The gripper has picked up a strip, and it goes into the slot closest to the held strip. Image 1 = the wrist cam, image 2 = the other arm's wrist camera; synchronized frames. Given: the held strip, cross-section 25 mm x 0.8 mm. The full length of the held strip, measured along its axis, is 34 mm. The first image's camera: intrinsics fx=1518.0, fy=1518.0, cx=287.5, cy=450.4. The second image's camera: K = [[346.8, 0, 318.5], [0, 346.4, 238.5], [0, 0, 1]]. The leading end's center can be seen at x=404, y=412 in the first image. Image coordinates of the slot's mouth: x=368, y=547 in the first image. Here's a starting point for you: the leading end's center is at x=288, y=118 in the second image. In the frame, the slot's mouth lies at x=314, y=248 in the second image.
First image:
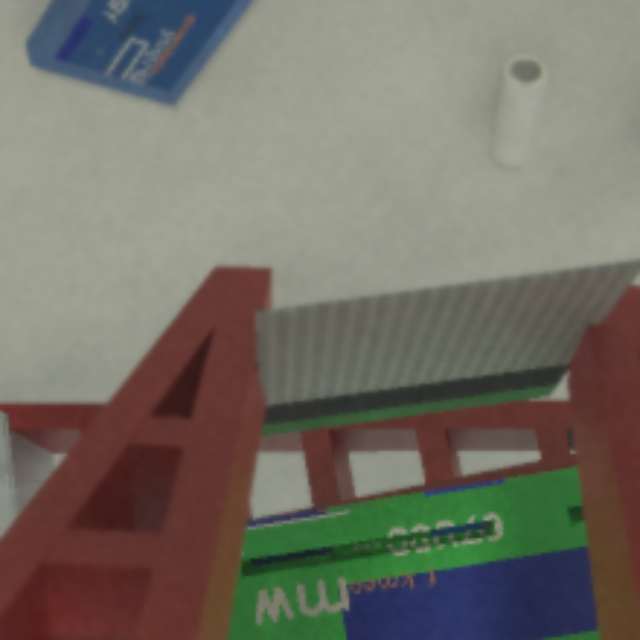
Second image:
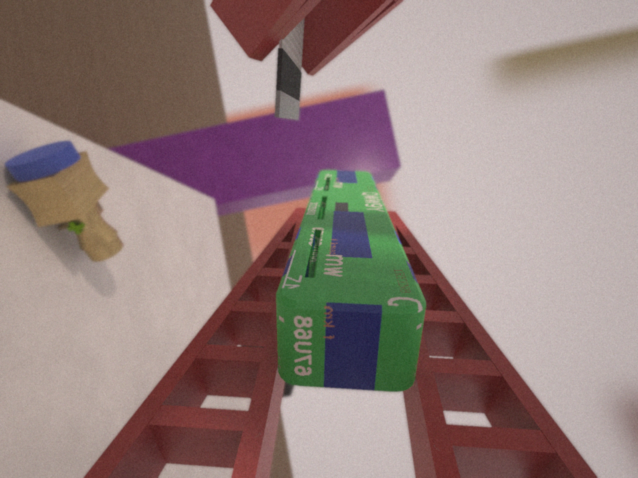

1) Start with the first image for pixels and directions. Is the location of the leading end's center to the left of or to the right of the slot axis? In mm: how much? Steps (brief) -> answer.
Leading end at x=404, y=412, slot at x=368, y=547
Gap along the axis ≈ 25.7 mm
Pushed straight in, it lands at x=397, y=486
Its miss has a component of 30.5 px right
Scale that way ≈ 9.92 px/mm
Offset = 30.5 / 9.92 = 3.1 mm
Answer: right, 3.1 mm

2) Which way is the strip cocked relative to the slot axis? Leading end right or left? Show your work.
Leading end at x=404, y=412
30 mm back along its center line: x=445, y=305
If it were straight, that would be at x=417, y=279
The difference has a component of 27.3 px right
At about 15.17 px/mm, that's 27.3 / 15.17 = 1.8 mm
Its tail end leans asin(1.8 / 30) = 3° that way, so its leading end points left
Answer: left

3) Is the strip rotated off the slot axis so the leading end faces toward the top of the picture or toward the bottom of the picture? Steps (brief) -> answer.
Leading end at x=404, y=412
30 mm back along its center line: x=445, y=305
If it were straight, that would be at x=417, y=279
The difference has a component of 25.8 px toward the bottom of the picture
At about 14.15 px/mm, that's 25.8 / 14.15 = 1.8 mm
Its tail end leans asin(1.8 / 30) = 3° that way, so its leading end points toward the top of the picture
Answer: up

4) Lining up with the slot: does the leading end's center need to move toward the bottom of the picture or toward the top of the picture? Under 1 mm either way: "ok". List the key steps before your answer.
Leading end at x=404, y=412, slot at x=368, y=547
Gap along the axis ≈ 25.7 mm
Pushed straight in, it lands at x=397, y=486
Its miss has a component of 60.9 px toward the top of the picture
Scale that way ≈ 9.65 px/mm
Offset = 60.9 / 9.65 = 6.3 mm
Answer: down

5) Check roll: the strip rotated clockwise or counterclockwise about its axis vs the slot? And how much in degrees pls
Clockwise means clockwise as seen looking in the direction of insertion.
clockwise, 1°

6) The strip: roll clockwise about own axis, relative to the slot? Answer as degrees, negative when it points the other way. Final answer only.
+1

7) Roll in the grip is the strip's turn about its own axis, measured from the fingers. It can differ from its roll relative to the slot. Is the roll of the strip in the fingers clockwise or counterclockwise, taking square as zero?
counterclockwise
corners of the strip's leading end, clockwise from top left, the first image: x=262, y=427, x=544, y=388, x=546, y=396, x=263, y=436
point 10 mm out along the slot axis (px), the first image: x=368, y=525
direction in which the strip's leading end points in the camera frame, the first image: [-0.01, 0.21, 0.98]
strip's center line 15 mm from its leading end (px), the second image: x=293, y=32
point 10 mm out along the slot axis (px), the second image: x=315, y=202
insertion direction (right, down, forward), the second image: [-0.02, 0.93, 0.36]
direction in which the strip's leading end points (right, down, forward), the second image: [-0.09, 0.94, 0.31]
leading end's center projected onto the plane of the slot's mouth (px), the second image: x=289, y=240

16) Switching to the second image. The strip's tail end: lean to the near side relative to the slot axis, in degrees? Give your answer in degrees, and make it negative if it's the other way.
-2

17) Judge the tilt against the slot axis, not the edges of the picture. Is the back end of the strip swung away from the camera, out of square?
Yes
